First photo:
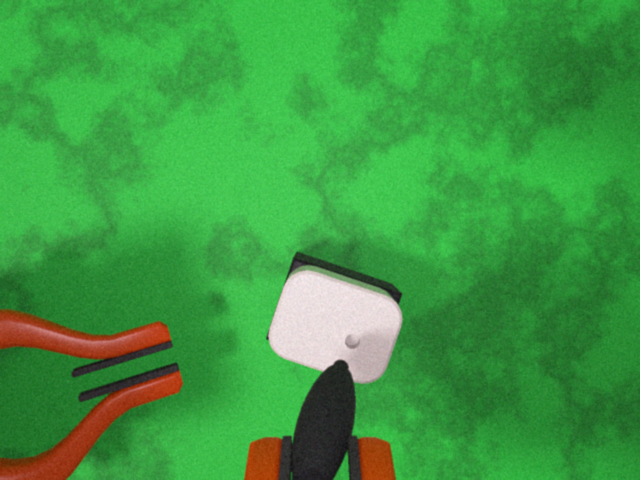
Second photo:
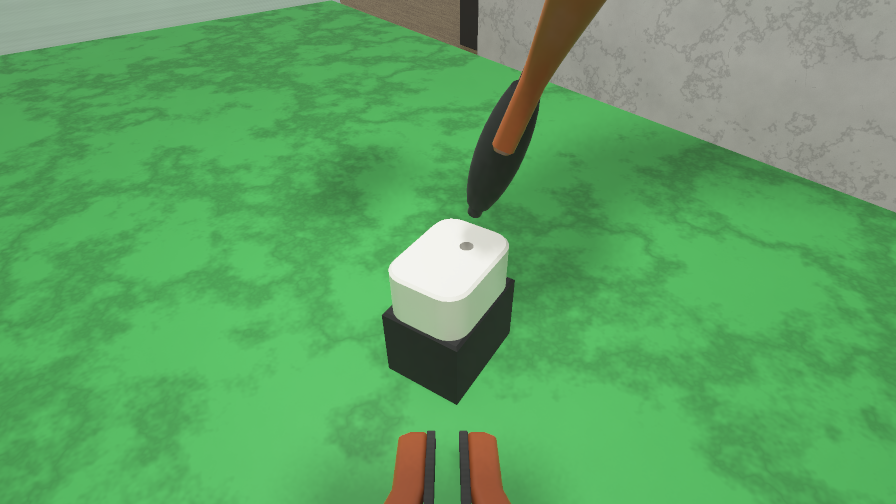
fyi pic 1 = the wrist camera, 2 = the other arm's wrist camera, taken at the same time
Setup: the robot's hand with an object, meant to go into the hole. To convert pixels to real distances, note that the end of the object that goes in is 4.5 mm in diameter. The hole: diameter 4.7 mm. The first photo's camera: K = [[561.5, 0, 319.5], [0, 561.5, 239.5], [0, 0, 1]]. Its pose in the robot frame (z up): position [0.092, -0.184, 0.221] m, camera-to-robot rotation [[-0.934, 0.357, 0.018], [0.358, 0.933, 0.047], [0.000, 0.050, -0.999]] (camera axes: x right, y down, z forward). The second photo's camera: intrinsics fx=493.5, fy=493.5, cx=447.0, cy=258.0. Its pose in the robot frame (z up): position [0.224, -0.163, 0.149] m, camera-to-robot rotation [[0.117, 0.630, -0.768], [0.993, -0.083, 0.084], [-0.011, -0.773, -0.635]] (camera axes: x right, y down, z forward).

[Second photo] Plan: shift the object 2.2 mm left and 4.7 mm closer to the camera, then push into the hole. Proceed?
No. That move goes the wrong way. Swing the object's tail end 14° left and 14° farther from the camera, pivoting on its leading end. Shift the object 2.2 mm left and 4.7 mm farther from the camera. Then slide it straight in.
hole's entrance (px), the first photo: (352, 341)
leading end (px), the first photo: (341, 366)
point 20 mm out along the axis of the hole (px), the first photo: (356, 358)
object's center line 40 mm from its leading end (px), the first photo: (313, 467)
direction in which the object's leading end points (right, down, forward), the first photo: [0.18, -0.34, 0.92]
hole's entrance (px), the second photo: (466, 246)
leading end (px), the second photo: (474, 212)
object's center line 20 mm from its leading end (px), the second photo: (494, 165)
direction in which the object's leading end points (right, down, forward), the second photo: [-0.23, 0.57, 0.79]
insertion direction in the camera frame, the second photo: [0.01, 0.77, 0.63]
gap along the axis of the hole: 16.6 mm
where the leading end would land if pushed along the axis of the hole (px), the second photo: (473, 255)
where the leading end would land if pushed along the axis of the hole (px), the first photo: (339, 351)
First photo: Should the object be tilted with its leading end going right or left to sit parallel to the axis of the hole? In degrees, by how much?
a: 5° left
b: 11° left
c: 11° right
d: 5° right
b
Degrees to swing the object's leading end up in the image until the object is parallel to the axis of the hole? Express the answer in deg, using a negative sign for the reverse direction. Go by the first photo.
-17
